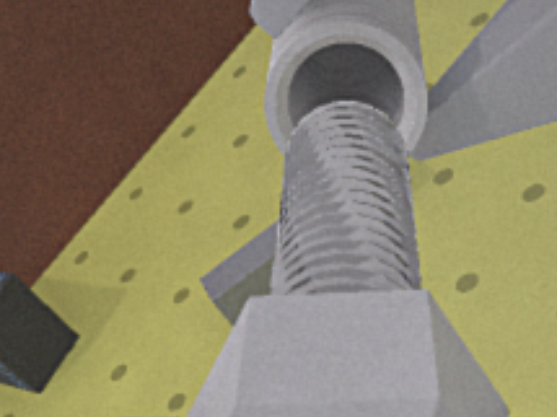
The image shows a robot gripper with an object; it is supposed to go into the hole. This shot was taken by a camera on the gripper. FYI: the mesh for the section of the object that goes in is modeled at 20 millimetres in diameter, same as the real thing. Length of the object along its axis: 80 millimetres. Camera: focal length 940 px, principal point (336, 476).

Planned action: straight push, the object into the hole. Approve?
Yes. It's lined up and straight, so guide it straight in.
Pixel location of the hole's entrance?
(345, 107)
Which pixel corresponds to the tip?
(346, 159)
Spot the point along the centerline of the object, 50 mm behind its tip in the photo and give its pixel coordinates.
(345, 349)
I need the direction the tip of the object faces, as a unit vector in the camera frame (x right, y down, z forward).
[0.01, -0.70, 0.71]
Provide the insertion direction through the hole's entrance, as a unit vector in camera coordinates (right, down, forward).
[0.01, -0.70, 0.71]
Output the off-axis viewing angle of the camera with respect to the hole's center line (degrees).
23 degrees
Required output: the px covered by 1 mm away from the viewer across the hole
5.7
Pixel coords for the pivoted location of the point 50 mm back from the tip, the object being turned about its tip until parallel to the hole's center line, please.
(345, 349)
